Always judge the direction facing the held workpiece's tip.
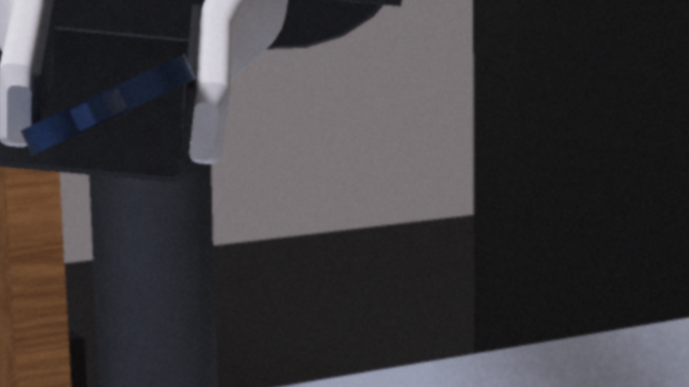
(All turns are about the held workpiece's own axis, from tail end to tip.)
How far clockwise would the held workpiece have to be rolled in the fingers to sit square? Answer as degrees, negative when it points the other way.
+30
